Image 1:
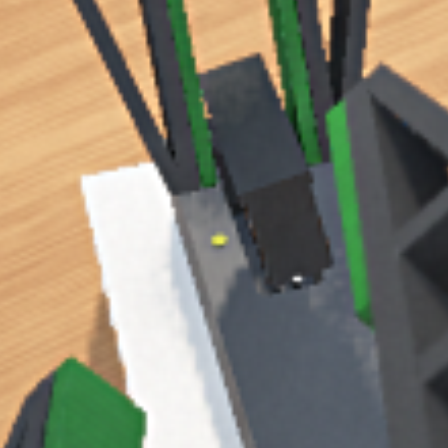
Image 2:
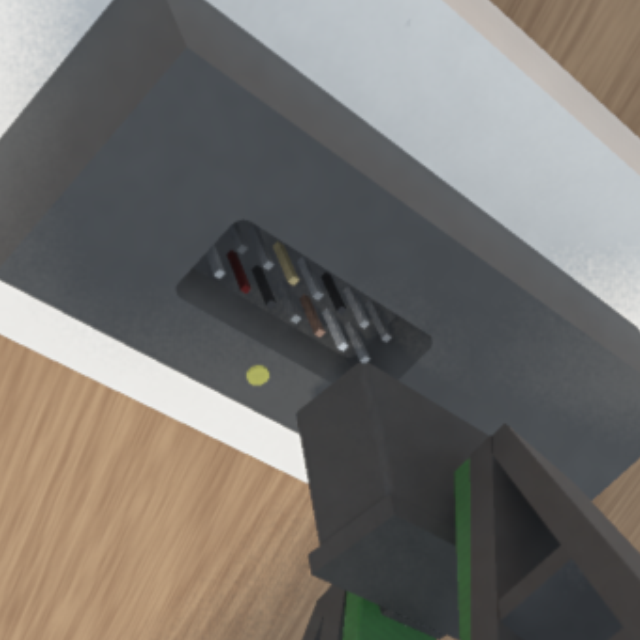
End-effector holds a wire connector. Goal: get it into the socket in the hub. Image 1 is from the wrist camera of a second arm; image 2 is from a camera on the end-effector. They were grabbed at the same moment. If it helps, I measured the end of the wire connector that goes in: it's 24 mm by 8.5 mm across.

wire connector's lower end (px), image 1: (281, 218)
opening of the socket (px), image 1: (270, 230)
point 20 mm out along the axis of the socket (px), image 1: (259, 117)
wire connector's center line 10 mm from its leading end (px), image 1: (263, 162)
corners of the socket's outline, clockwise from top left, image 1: (220, 182), (281, 169), (325, 282), (259, 297)
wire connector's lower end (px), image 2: (422, 440)
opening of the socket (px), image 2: (311, 317)
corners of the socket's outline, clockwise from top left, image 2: (240, 214), (438, 340), (372, 405), (169, 292)
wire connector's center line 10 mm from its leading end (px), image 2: (444, 529)
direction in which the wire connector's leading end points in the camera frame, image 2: [-0.21, -0.79, 0.58]
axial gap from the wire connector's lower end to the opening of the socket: 10.8 mm
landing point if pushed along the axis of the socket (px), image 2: (386, 364)
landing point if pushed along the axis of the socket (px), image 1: (287, 278)

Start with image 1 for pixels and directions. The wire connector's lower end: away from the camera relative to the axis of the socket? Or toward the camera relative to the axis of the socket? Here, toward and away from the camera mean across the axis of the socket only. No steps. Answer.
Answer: toward

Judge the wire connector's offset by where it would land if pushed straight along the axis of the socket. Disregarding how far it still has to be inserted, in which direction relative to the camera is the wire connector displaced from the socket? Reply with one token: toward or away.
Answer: toward

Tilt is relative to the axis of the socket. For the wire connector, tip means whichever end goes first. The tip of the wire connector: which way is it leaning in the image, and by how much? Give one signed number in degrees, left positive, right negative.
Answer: -9°

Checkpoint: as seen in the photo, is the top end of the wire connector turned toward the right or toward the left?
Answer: left

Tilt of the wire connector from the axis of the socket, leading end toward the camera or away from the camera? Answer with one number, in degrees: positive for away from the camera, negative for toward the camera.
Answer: 0

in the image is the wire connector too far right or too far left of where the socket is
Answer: too far right

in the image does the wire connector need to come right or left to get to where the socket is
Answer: left

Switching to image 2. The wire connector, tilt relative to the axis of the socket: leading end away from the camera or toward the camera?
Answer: toward

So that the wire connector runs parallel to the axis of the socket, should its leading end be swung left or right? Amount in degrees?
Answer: 9° left

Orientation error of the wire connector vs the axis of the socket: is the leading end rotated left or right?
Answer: right
